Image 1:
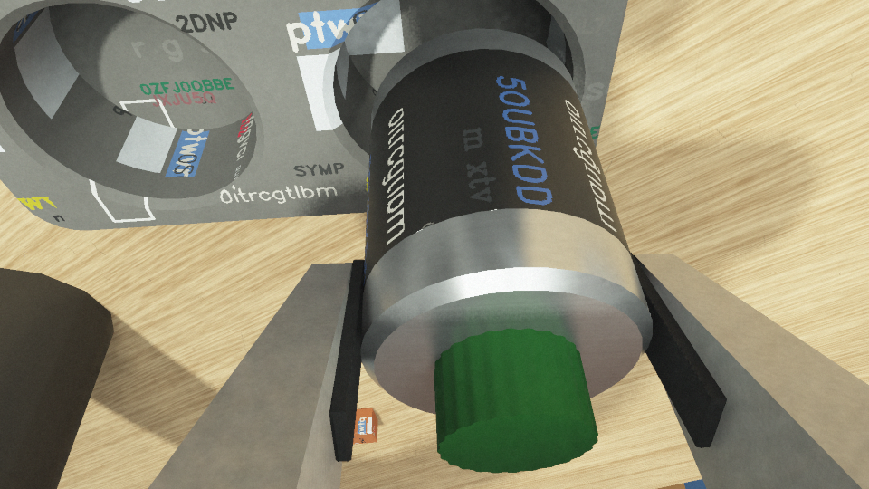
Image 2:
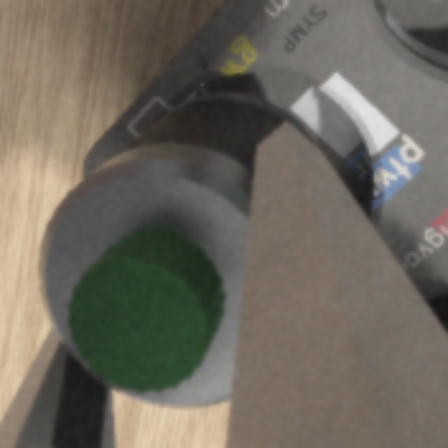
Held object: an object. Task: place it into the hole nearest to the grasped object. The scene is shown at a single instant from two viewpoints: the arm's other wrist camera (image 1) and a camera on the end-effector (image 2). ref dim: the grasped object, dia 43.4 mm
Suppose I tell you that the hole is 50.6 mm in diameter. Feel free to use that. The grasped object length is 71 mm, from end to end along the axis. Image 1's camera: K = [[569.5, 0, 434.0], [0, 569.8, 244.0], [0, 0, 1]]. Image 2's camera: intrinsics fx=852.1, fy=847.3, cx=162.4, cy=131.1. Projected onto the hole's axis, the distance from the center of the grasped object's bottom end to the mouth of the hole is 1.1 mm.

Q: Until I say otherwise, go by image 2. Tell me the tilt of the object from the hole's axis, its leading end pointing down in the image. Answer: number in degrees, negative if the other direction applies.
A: 0
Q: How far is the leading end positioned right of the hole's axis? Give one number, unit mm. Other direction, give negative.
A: -5.6
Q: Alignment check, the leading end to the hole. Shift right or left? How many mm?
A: right, 5.6 mm
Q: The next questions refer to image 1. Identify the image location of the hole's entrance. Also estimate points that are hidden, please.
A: x=454, y=100
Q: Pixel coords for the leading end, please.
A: x=473, y=117
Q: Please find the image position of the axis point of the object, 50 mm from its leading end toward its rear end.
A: x=499, y=315
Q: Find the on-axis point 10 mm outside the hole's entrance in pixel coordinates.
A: x=457, y=131
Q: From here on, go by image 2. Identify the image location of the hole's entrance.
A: x=257, y=184
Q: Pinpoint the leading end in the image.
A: x=231, y=185
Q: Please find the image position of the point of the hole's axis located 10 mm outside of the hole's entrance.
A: x=249, y=198
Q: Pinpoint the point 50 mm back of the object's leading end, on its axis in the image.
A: x=173, y=271
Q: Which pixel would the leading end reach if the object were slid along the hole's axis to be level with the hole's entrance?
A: x=232, y=184
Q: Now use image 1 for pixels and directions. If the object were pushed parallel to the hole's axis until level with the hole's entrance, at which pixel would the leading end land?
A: x=473, y=114
